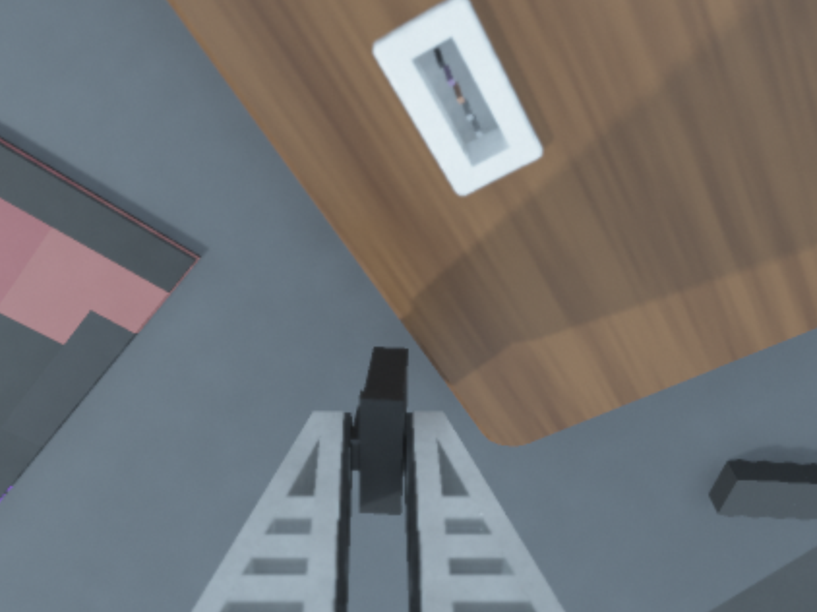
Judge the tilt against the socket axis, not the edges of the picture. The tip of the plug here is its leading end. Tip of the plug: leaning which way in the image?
Right
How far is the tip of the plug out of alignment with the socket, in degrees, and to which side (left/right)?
5 degrees, right
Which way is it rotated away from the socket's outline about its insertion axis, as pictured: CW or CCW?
CW
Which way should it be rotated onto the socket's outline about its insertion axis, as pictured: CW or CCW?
CCW
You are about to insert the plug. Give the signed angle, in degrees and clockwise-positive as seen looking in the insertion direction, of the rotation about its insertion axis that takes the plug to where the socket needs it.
-30°
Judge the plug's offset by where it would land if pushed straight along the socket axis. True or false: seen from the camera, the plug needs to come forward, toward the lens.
True
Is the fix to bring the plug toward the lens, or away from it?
Toward the lens, 42.0 mm.
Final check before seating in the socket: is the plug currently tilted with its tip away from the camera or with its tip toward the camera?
It is tilted with its tip 15° away from the camera.
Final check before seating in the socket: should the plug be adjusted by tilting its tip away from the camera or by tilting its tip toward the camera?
It should be adjusted by tilting its tip 15° toward the camera.
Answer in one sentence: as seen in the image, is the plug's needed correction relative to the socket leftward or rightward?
Its needed correction is rightward.
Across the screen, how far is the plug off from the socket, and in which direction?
14.7 mm to the left
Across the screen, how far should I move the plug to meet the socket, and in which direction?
14.7 mm to the right
